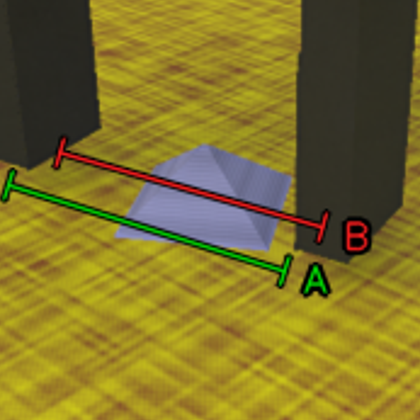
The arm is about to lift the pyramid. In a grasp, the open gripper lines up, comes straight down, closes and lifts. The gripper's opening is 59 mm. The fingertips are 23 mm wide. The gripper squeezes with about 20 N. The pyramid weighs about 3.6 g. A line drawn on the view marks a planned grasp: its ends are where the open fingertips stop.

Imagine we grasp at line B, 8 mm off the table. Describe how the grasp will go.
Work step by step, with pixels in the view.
Open fingertips: (60, 152) and (322, 227)
Way in: clear.
The fingers overlap it by 5 mm from their tips.
They meet a corner or a slope.
That's too steep for friction to hold.
Answer: It slips out of the fingers as they lift.
